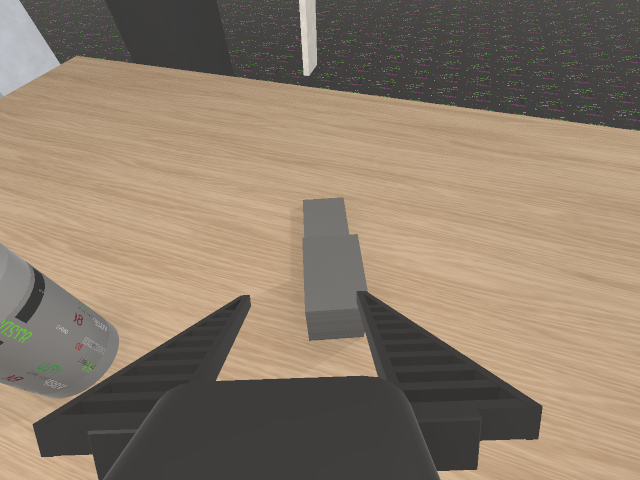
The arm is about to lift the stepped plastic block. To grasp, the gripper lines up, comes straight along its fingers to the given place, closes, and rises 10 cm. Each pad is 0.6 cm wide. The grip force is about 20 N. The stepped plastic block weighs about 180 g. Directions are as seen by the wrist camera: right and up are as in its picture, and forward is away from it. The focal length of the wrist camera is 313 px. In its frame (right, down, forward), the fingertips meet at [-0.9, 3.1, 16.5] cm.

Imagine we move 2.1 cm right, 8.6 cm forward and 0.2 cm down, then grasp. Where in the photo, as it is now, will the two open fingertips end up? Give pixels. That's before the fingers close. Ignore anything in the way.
[300, 282] and [369, 279]

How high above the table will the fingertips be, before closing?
3.7 cm

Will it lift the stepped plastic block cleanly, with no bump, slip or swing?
Yes
